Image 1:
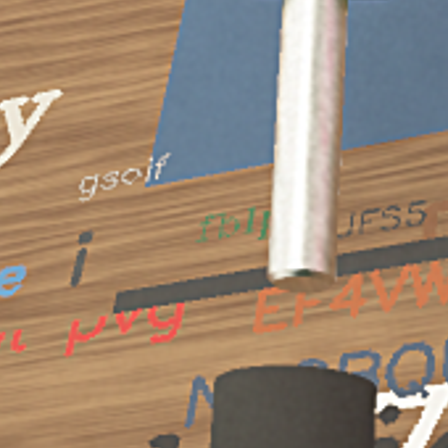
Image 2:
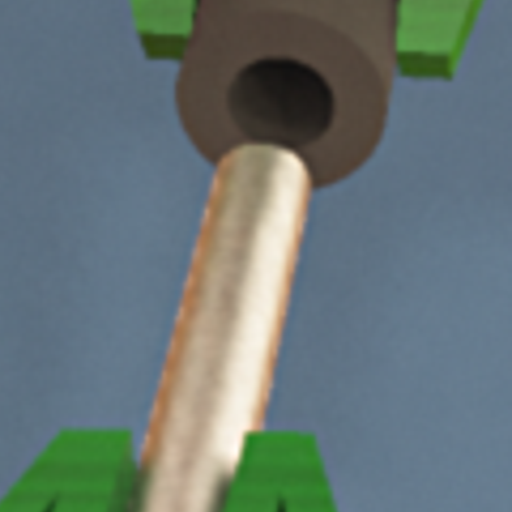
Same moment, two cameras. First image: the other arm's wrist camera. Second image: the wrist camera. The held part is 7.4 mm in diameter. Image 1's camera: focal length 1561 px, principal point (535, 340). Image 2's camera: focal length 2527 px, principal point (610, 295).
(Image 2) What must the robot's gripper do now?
It's lined up and straight, so guide it straight in.
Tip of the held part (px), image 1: (301, 284)
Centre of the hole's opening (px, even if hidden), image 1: (296, 385)
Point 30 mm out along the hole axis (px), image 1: (309, 126)
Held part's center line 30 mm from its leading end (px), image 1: (313, 34)
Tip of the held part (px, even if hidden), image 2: (263, 180)
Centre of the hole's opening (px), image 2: (281, 103)
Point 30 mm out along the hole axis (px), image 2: (230, 322)
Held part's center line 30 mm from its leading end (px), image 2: (206, 422)
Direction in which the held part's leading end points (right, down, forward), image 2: [0.02, -0.58, 0.81]
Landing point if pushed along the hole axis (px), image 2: (281, 103)
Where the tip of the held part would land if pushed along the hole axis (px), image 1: (296, 385)
